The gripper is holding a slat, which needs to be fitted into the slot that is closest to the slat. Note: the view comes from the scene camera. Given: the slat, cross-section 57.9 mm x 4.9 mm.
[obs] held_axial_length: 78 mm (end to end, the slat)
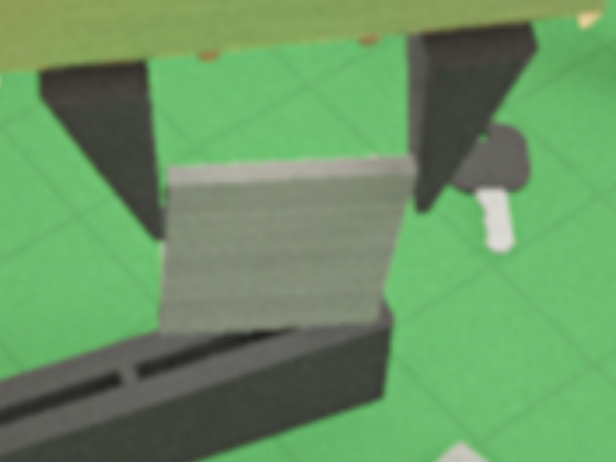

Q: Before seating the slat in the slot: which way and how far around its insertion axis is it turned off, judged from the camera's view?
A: clockwise 16°
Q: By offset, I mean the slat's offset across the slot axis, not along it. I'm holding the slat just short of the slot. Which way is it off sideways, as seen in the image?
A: Right.
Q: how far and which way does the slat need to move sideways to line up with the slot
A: 7.2 mm left
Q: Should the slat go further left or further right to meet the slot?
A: left
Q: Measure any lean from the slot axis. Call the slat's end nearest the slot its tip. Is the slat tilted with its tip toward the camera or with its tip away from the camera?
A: It's tilted 8° with its tip away from the camera.
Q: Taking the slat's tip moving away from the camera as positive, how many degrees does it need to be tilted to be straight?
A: -8°
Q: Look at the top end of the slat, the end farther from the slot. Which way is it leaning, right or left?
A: Right
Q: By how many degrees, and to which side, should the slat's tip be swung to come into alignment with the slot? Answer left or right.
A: 3 degrees, right
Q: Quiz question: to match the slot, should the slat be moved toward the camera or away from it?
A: Toward it
